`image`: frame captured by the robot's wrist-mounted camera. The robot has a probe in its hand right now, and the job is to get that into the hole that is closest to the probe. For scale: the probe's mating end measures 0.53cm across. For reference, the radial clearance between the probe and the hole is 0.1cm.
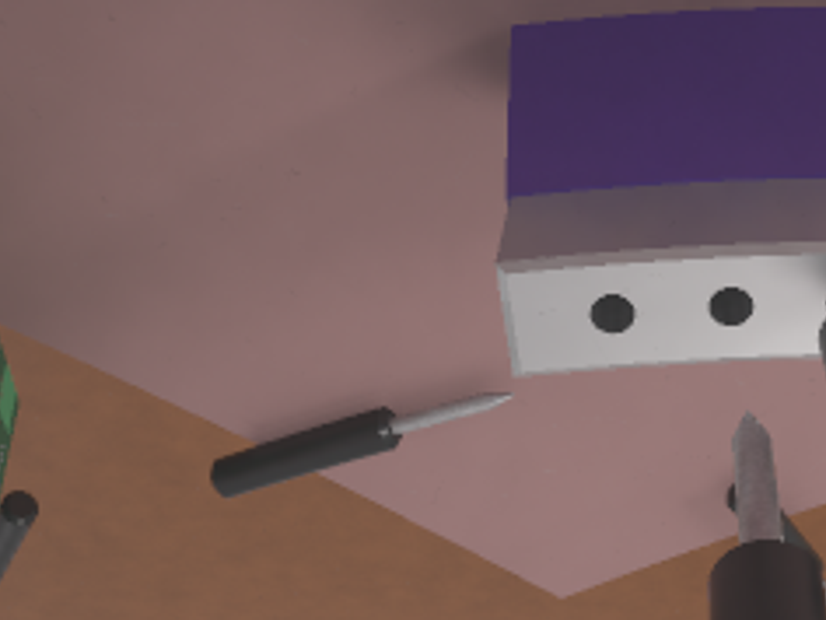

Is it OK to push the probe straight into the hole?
No. Move the probe 0.8 mm away from the camera. Then push it straight in.
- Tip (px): (748, 412)
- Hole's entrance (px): (731, 306)
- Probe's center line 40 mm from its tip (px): (766, 587)
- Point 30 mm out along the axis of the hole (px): (744, 394)
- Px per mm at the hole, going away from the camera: 5.4
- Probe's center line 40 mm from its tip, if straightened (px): (773, 586)
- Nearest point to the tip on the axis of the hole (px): (748, 417)
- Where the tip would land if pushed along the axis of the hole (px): (731, 302)
